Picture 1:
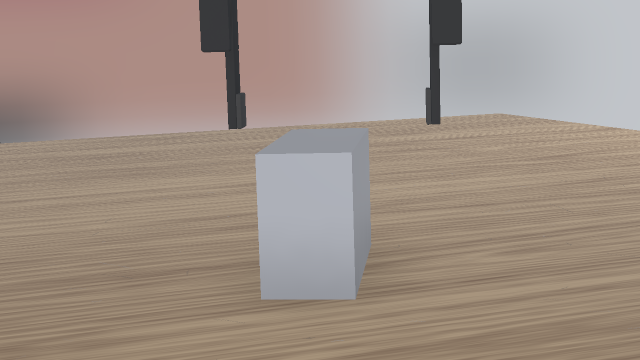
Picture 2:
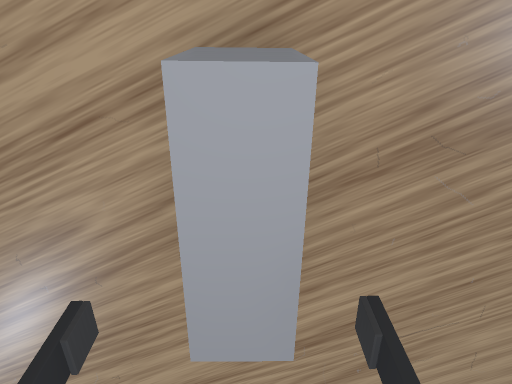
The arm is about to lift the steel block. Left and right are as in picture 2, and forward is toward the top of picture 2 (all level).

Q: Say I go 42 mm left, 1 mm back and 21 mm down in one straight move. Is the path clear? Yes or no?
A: No
